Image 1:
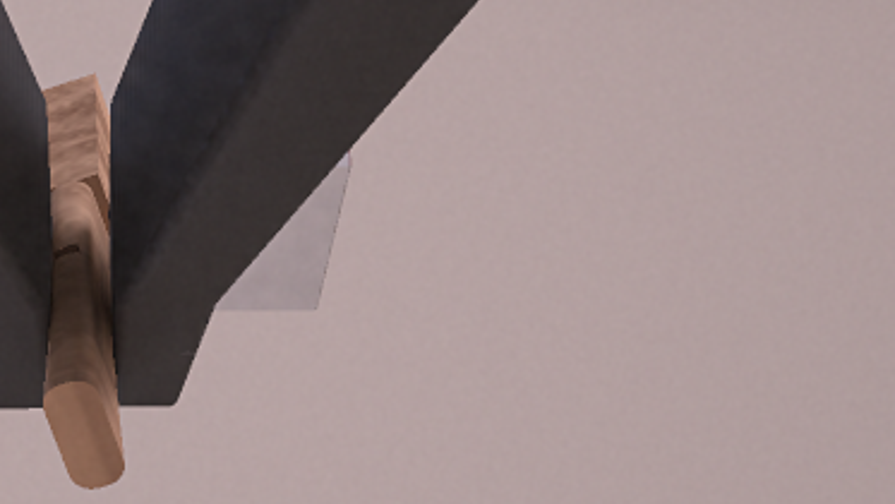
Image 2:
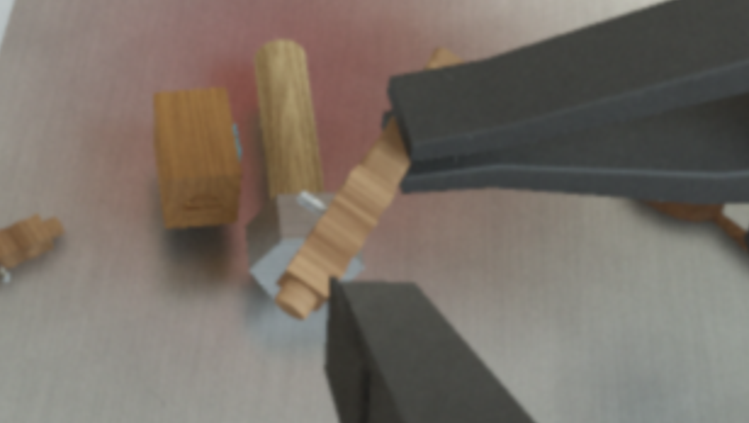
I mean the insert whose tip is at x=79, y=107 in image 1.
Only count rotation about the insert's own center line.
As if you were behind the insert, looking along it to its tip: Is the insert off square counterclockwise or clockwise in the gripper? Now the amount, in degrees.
18° counterclockwise
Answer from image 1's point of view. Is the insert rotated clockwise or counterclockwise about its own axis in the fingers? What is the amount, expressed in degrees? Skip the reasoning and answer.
18° counterclockwise
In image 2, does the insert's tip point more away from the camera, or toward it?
toward
